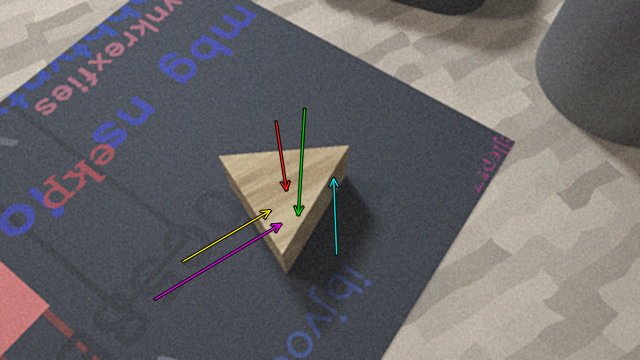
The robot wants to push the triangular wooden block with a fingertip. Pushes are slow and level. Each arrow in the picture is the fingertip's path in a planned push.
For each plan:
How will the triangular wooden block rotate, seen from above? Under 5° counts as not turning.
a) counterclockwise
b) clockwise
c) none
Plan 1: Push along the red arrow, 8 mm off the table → c
